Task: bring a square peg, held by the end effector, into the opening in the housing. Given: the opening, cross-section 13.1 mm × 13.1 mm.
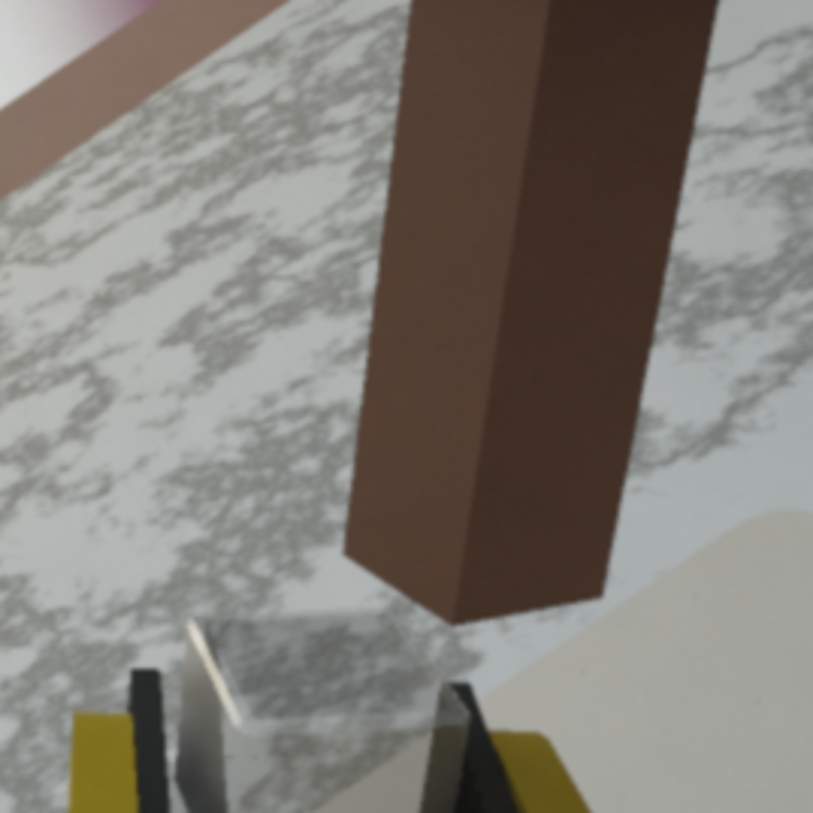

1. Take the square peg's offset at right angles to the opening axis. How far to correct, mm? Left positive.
8 mm
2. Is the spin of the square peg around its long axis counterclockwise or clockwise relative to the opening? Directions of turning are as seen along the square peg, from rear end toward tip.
Counterclockwise
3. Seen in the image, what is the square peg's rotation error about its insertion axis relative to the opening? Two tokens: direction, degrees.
anticlockwise 16
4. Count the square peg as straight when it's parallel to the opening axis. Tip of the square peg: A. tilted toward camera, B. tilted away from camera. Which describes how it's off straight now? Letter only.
A
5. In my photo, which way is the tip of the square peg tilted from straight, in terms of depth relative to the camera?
Toward the camera
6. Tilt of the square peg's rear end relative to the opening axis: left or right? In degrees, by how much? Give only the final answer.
0°
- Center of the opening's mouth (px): [323, 663]
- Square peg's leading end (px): [469, 576]
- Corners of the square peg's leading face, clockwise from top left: [341, 554], [485, 531], [603, 598], [452, 627]
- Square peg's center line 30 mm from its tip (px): [546, 91]
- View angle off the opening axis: 61°
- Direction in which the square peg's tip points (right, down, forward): [-0.03, 0.90, 0.43]
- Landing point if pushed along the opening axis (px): [451, 683]
